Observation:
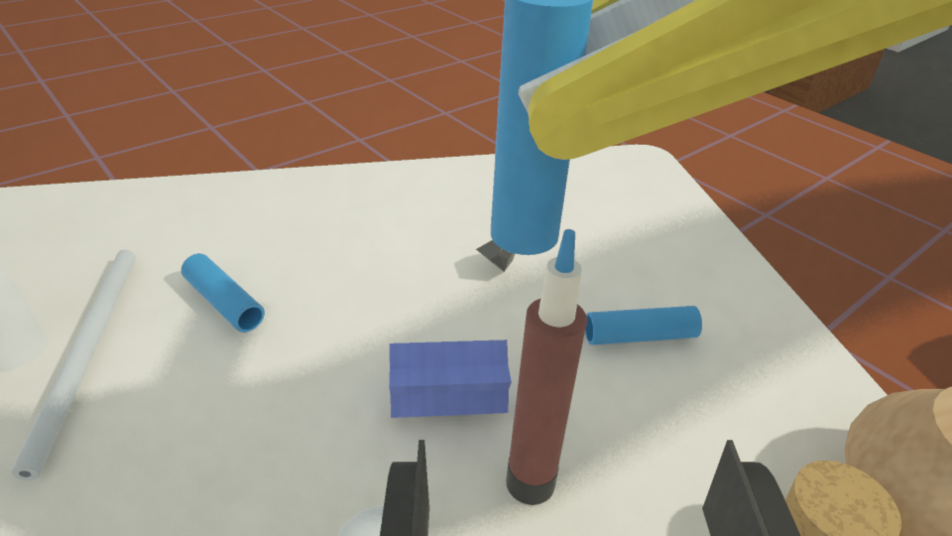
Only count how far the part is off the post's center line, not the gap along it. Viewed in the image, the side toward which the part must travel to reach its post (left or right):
Right
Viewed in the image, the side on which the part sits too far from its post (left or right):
Left
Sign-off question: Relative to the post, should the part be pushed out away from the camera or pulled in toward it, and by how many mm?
Out away from the camera, 21.2 mm
